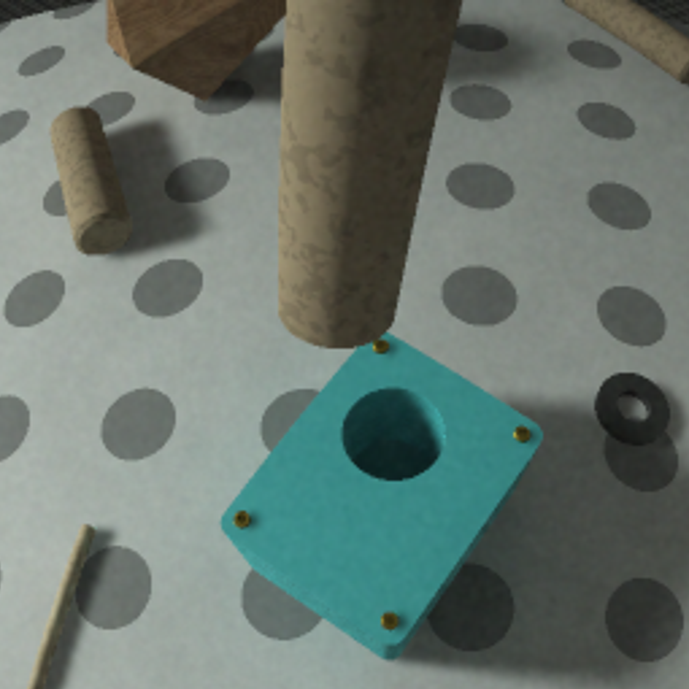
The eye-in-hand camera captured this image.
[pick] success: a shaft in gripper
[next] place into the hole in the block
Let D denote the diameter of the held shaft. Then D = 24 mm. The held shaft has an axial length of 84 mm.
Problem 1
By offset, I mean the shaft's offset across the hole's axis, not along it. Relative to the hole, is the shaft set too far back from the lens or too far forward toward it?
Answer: Too far back from the lens, 4.9 mm.
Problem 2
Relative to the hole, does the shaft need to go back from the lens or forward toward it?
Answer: Forward toward the lens, 4.9 mm.
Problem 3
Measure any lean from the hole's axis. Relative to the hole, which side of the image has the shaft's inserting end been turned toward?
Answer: Left
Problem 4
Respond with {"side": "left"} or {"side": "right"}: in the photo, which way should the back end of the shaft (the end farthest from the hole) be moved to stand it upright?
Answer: {"side": "left"}
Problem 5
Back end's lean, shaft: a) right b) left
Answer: a
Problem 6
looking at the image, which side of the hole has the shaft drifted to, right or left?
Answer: left
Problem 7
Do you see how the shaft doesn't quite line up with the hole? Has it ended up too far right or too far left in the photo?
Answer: It's ended up too far left.
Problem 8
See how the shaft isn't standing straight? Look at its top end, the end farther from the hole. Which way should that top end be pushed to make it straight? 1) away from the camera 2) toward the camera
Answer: 2
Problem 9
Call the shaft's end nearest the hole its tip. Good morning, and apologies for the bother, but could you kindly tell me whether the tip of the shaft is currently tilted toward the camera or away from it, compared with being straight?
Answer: Toward
